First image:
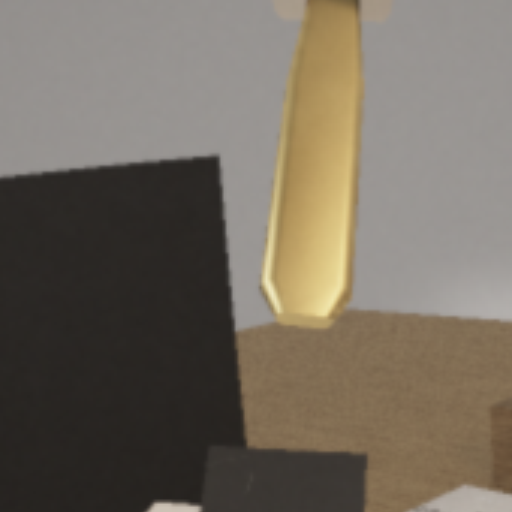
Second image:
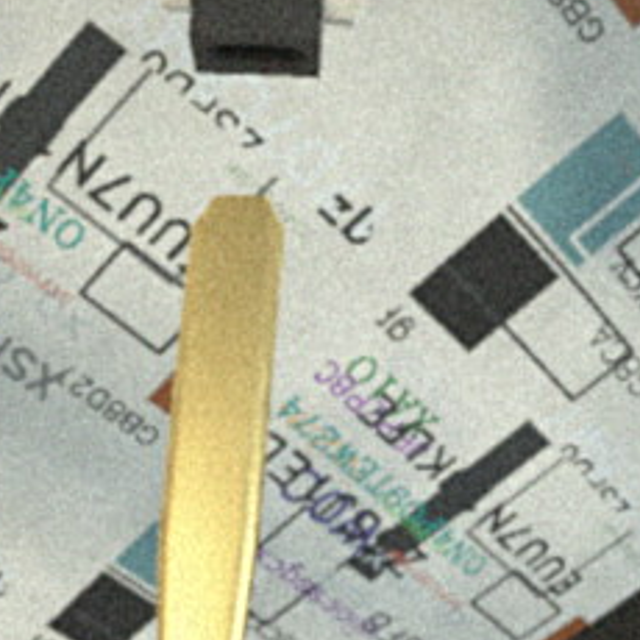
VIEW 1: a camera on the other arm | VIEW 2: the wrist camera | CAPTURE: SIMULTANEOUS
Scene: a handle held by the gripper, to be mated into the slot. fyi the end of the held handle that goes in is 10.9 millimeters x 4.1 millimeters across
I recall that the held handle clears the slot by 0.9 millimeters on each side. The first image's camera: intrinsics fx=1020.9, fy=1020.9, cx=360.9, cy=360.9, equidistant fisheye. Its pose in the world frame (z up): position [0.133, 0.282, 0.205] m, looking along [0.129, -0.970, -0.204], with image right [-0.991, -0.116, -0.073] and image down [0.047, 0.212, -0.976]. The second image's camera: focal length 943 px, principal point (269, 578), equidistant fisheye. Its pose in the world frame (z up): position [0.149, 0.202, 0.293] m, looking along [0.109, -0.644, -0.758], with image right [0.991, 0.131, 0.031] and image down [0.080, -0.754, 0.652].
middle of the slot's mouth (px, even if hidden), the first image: (289, 472)
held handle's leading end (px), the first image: (303, 320)
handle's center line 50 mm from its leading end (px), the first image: (329, 42)
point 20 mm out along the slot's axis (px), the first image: (303, 319)
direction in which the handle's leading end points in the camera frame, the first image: [-0.04, 0.83, -0.55]
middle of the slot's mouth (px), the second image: (255, 57)
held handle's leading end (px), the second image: (241, 199)
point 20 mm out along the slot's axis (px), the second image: (241, 199)
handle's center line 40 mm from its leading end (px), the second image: (208, 541)
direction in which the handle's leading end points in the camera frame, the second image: [0.08, -0.99, 0.07]
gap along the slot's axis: 20.0 mm
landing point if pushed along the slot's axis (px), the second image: (255, 57)
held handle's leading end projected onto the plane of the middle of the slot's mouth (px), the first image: (289, 472)
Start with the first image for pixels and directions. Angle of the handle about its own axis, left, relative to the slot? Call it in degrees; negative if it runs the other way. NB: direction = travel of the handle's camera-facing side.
-7
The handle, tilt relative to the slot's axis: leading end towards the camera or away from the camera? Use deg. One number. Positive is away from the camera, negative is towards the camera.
3
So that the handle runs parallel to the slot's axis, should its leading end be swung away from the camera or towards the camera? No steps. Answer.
towards
